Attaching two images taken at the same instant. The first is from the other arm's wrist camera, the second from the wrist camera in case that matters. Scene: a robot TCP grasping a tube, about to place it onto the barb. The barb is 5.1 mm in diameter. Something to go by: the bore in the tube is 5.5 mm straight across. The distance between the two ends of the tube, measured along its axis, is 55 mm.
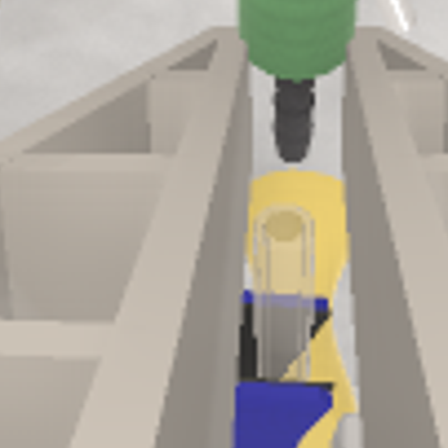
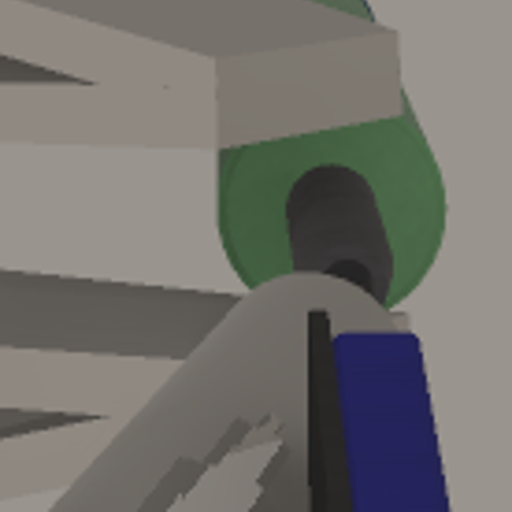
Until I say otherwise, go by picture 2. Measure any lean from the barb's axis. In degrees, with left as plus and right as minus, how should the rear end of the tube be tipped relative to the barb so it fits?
-9°
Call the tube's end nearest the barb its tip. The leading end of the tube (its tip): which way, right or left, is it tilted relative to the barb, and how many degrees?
Right, 9°
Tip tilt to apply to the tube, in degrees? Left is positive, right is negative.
+9°
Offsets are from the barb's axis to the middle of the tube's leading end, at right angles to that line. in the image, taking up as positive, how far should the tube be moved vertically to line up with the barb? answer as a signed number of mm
+0.9 mm
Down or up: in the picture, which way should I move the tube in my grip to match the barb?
up
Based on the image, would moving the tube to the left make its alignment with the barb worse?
Yes
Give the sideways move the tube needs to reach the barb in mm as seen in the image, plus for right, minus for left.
+2.2 mm
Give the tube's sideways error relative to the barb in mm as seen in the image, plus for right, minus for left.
-2.2 mm
